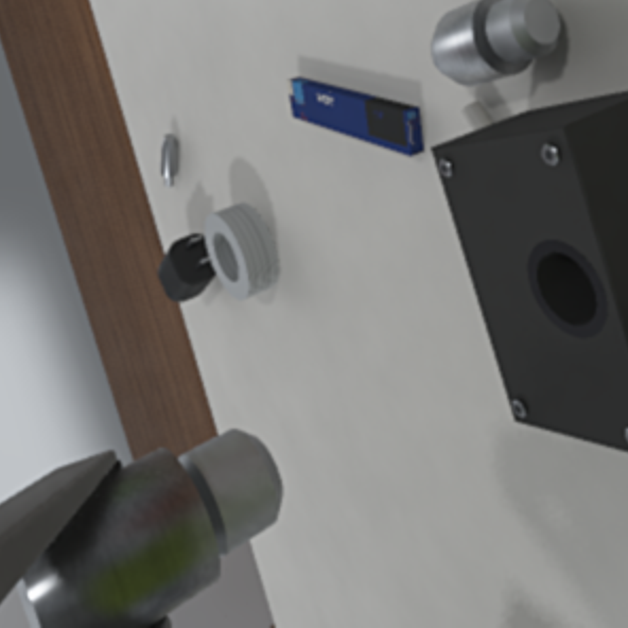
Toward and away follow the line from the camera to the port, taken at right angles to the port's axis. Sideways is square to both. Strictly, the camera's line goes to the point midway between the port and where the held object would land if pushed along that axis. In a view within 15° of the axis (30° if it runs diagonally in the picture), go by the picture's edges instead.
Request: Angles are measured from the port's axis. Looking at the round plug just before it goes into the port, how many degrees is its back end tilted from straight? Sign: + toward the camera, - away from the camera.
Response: +3°
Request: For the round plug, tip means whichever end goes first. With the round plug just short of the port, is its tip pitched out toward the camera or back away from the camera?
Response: Back away from the camera
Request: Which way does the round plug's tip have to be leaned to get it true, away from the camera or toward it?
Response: Toward
